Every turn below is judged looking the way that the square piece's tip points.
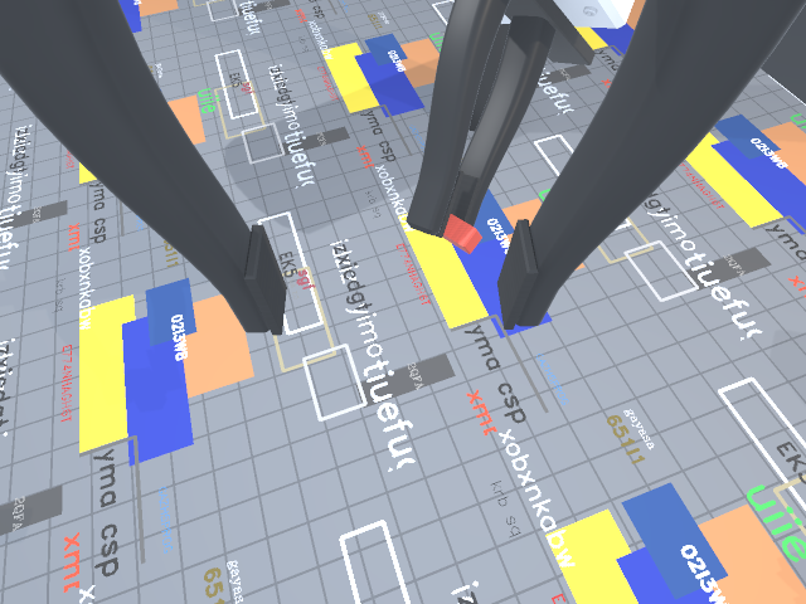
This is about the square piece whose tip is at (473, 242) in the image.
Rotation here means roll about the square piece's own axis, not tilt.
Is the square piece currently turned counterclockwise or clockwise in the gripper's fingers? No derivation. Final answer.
Counterclockwise
